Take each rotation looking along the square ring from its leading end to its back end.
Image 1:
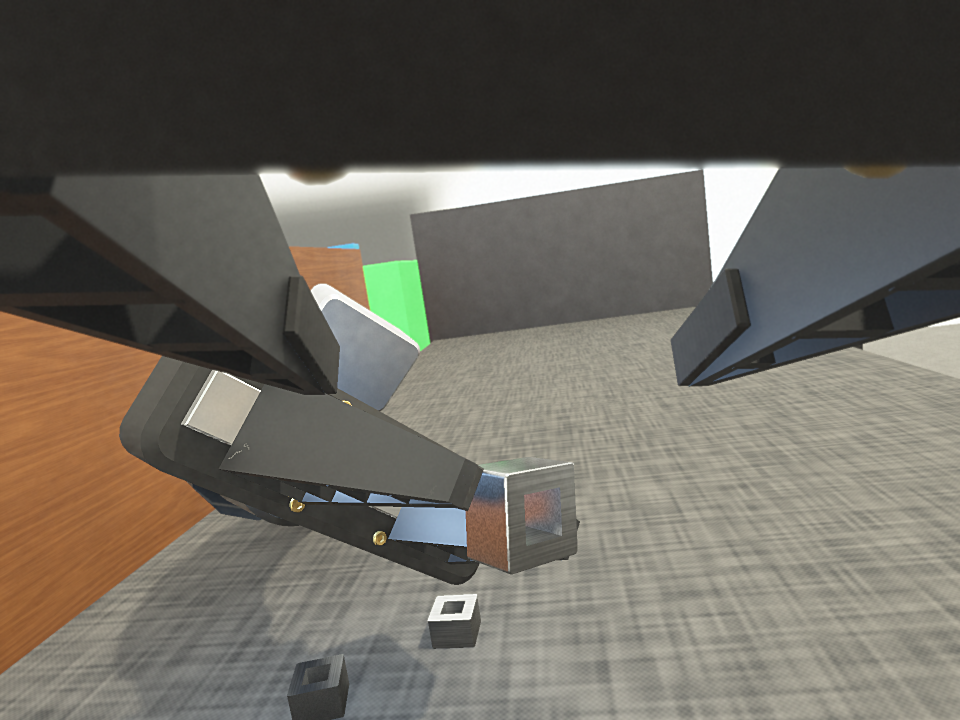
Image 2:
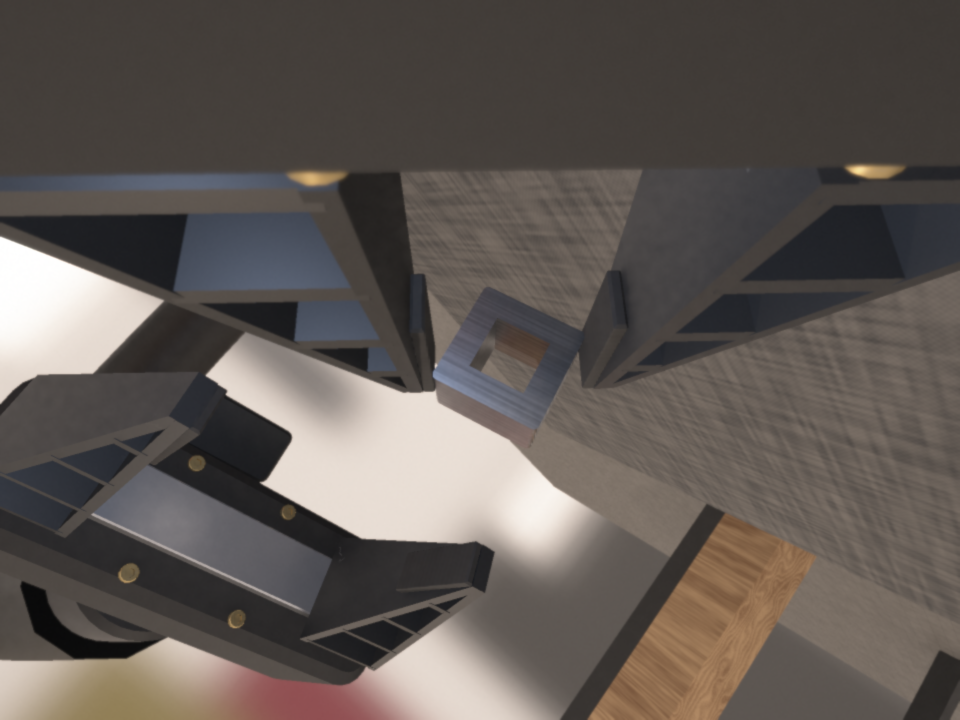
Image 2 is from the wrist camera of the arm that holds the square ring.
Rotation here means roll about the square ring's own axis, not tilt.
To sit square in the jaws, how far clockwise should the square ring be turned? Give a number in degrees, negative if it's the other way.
30
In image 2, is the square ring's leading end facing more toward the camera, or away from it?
Away
